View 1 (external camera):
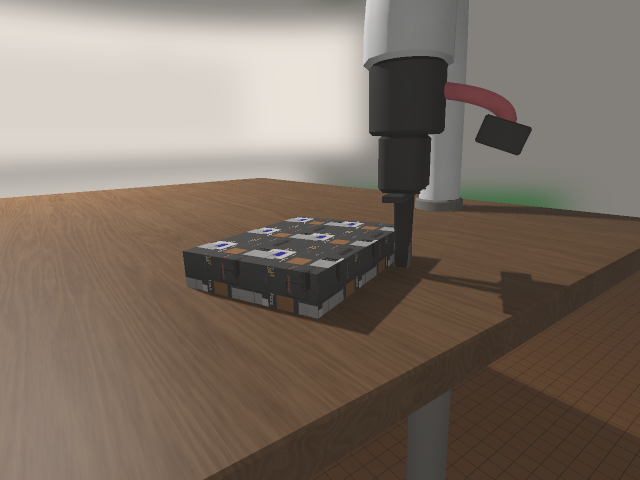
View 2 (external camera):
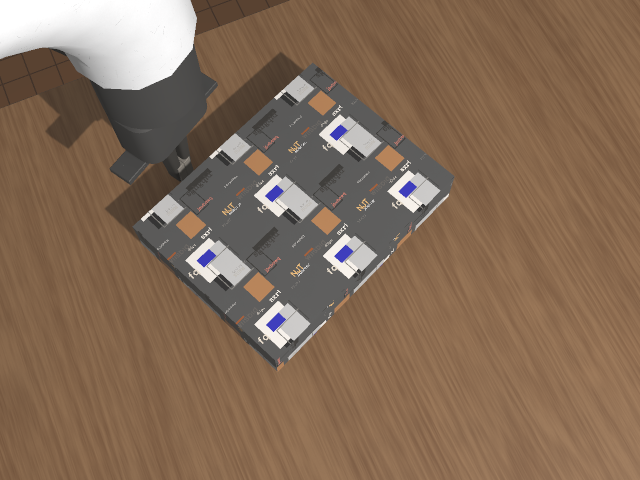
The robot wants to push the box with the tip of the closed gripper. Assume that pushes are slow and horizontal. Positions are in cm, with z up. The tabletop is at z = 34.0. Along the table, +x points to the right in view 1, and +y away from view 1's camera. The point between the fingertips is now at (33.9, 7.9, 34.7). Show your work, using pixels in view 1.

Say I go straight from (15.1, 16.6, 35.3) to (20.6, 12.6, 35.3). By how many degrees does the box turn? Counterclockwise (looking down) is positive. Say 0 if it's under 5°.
Center of mass: (306, 252)
Path: (233, 243) to (274, 250)
Looking along the push, its line passes 0.1 cm left of the center of mass.
That leaves almost no lever to turn it.
Answer: 0
